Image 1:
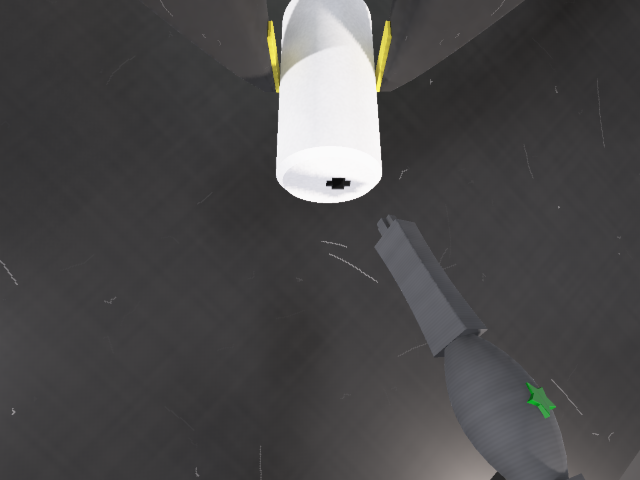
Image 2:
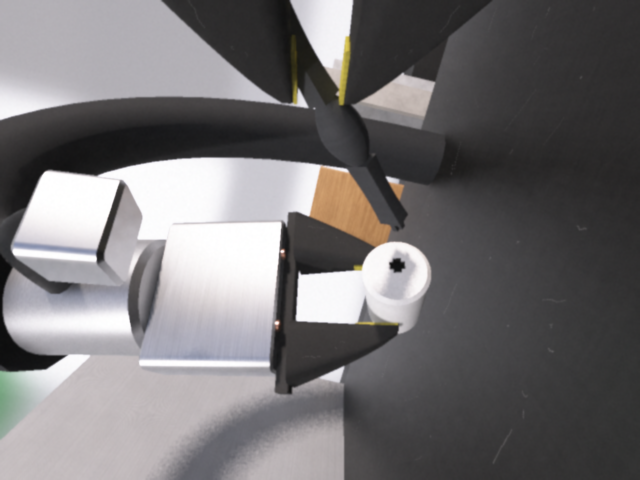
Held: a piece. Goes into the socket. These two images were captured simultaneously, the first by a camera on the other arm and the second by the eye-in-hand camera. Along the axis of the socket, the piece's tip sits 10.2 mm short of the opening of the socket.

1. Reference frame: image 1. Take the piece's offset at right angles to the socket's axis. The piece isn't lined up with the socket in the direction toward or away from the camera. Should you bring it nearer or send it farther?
Nearer

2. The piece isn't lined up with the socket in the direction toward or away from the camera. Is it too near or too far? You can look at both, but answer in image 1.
Too far

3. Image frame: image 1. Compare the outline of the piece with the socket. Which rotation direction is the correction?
Counterclockwise

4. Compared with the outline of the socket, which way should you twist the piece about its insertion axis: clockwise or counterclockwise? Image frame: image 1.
Twist it counterclockwise.

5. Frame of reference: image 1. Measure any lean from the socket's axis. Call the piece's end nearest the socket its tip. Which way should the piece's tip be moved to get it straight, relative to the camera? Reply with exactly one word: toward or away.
toward

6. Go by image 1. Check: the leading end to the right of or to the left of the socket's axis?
right

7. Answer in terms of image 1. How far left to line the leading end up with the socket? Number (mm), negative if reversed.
+11.5

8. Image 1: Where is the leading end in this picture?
[386, 222]

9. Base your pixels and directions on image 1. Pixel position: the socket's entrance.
[338, 183]

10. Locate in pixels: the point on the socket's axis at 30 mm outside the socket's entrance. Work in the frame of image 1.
[341, 301]

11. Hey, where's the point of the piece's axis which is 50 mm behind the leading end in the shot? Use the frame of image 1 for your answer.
[515, 433]

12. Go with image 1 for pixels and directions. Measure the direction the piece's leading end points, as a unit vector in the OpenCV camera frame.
[-0.29, -0.70, 0.65]

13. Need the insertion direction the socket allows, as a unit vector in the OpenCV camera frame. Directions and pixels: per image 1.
[0.00, -0.94, 0.34]

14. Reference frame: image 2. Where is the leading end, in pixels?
[398, 226]

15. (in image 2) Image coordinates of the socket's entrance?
[397, 265]

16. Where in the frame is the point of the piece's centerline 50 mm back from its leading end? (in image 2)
[336, 120]

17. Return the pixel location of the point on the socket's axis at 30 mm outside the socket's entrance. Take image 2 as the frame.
[399, 230]

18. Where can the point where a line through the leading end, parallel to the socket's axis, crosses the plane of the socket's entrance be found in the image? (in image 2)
[398, 238]

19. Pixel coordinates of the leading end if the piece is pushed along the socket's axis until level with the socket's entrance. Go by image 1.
[383, 185]
